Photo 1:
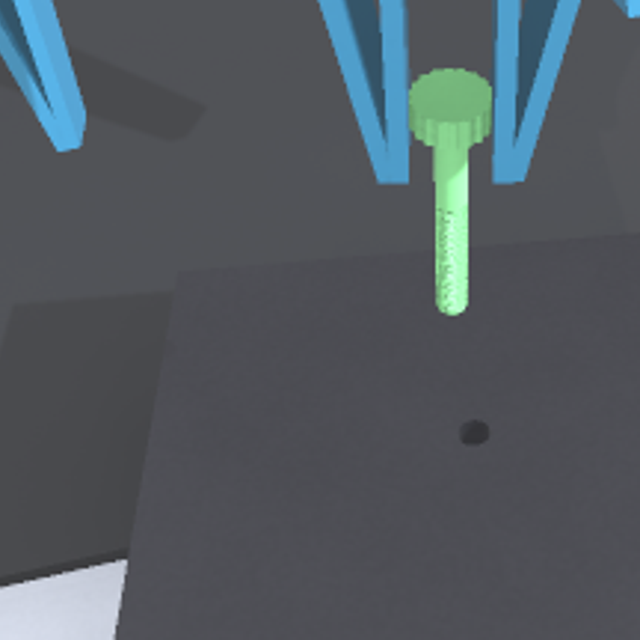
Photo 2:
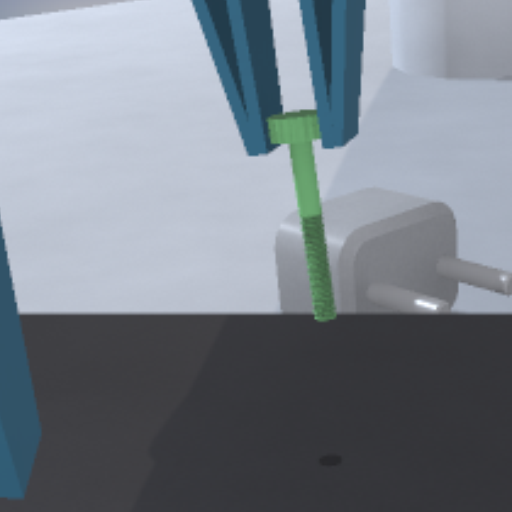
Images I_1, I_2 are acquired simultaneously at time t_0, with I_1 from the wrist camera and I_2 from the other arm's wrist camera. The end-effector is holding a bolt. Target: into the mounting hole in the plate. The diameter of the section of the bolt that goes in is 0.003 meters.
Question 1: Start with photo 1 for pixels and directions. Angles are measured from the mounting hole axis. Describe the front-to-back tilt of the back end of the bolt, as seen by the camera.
Leaning toward the camera

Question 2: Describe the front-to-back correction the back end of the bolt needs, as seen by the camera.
Leaning away from the camera

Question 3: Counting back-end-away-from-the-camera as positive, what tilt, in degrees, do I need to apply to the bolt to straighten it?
4.5 degrees

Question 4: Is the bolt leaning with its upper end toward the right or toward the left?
Its upper end is leaning toward the right.

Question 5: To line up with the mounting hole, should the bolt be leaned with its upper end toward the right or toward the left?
Its upper end should be leaned toward the left.

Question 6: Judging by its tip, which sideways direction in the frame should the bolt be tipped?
Right

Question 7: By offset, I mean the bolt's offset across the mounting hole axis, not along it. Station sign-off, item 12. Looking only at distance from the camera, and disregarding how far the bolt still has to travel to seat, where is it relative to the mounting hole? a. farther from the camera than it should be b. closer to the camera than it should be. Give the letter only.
b

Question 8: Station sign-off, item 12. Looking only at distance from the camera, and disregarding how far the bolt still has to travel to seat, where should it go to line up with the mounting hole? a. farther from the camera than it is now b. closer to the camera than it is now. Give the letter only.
a

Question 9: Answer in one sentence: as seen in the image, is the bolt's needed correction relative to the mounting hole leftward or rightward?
Its needed correction is rightward.

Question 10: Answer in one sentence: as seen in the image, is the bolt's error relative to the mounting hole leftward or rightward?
Its error is leftward.
